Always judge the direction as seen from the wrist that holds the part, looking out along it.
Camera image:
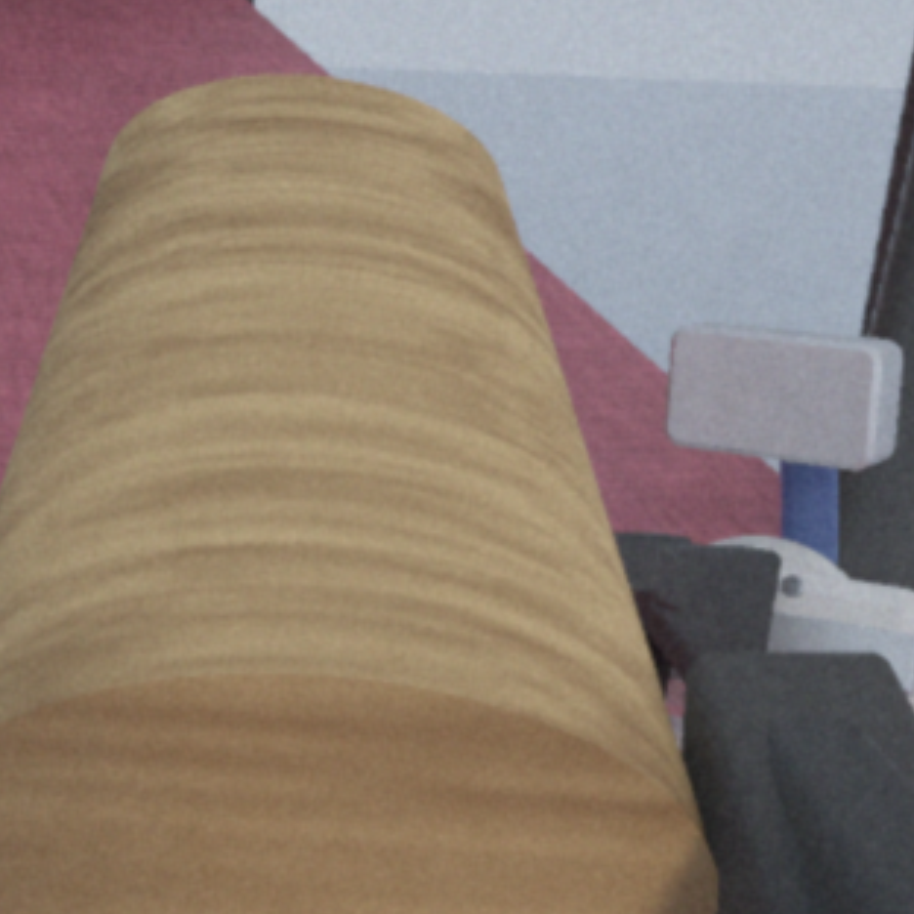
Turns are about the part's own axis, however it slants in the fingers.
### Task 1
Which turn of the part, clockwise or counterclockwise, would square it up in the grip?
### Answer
Counterclockwise

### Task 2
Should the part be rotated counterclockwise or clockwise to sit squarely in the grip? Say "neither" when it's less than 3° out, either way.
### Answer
Counterclockwise
